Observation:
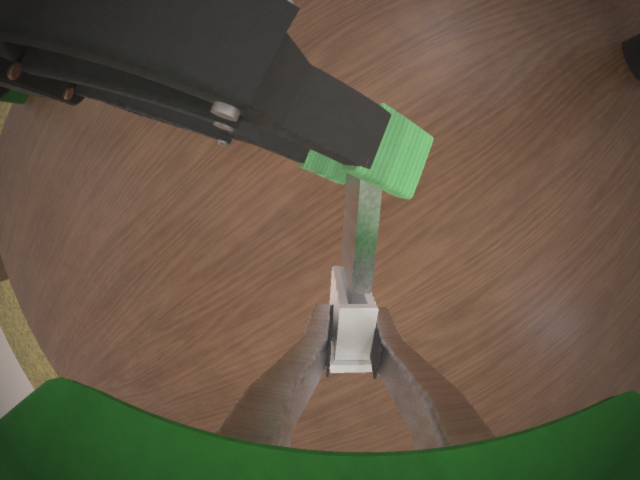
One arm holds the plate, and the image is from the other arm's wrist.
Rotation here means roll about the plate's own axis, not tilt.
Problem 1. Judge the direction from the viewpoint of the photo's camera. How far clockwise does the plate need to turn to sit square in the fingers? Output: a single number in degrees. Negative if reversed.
-19
